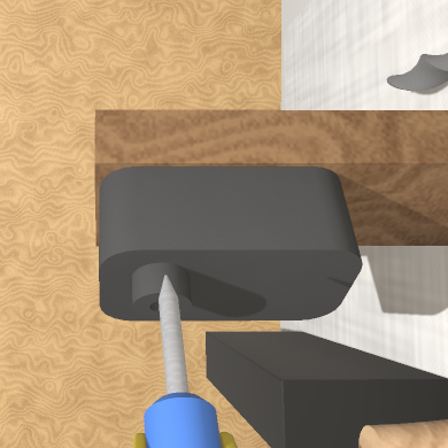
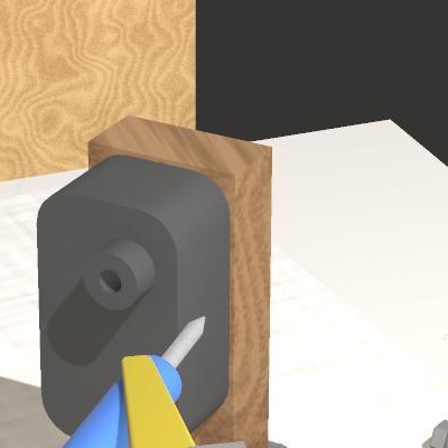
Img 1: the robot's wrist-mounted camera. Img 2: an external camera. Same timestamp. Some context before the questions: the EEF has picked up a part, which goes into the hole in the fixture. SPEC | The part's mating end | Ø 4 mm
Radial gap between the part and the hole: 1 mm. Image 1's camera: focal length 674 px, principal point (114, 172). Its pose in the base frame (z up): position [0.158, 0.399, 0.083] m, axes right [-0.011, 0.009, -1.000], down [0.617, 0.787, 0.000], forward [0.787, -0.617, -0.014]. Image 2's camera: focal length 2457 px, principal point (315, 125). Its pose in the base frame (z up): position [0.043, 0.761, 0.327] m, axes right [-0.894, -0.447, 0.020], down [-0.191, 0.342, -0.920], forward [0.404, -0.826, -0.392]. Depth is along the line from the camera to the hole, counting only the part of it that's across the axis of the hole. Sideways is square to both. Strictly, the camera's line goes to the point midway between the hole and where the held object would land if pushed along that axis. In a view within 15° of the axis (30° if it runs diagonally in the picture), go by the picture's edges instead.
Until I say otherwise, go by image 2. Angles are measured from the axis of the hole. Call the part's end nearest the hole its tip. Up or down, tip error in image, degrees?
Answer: Up 6.6°

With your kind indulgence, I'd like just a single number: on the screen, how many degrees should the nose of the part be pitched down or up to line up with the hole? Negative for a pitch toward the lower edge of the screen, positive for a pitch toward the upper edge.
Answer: -6.6°

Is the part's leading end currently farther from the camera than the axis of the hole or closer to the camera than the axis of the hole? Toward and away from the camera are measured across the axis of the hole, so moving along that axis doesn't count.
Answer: closer

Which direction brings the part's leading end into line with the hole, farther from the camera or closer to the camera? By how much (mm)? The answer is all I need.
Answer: farther, 22 mm

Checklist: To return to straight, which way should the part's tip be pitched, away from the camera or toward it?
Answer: The tip should be pitched 5.2° toward the camera.

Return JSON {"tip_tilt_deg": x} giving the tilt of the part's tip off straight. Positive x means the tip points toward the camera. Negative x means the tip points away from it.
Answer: {"tip_tilt_deg": -5.2}
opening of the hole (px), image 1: (162, 306)
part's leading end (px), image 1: (165, 275)
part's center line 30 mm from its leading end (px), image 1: (179, 412)
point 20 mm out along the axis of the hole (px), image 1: (166, 385)
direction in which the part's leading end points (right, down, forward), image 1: [-0.03, -0.69, 0.72]
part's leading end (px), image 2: (204, 317)
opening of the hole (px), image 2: (110, 281)
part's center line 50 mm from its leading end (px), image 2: (119, 425)
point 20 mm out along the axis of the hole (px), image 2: (64, 316)
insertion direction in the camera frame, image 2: [0.45, -0.34, 0.83]
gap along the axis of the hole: 8 mm
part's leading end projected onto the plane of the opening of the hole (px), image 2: (220, 303)
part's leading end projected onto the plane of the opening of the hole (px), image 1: (163, 243)

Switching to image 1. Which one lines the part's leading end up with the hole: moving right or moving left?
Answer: left
